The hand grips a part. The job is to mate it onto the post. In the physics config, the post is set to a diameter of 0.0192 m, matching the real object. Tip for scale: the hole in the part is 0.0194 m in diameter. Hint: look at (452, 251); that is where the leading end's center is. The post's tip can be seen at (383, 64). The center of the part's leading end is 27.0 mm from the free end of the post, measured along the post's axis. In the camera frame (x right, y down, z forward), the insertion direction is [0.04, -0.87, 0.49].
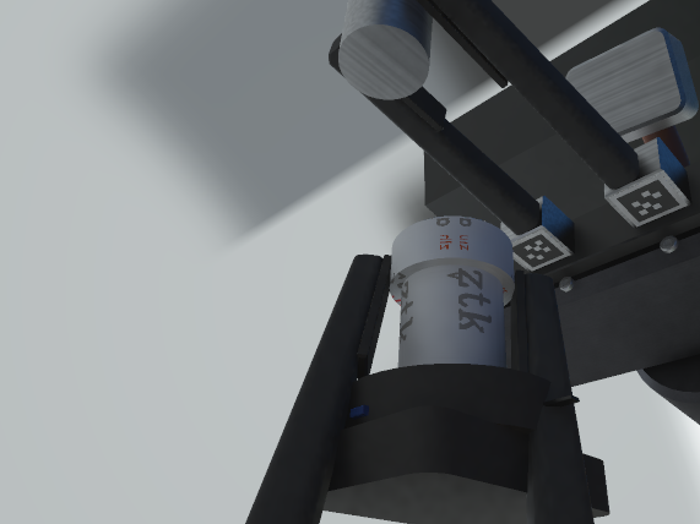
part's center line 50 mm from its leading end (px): (452, 472)
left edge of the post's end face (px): (338, 60)
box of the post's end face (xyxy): [338, 24, 428, 99]
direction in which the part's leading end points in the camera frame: [0.01, -0.87, 0.49]
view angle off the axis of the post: 40°
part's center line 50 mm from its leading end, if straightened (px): (444, 472)
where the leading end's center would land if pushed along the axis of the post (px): (455, 162)
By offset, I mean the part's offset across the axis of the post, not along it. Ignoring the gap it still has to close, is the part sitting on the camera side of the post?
No
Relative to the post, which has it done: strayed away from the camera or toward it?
away
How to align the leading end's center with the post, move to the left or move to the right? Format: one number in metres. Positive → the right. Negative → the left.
-0.0180
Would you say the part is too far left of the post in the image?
No
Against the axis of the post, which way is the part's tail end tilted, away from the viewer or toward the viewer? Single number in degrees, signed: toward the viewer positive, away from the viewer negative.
0
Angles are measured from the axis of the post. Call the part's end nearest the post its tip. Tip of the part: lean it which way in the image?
Right
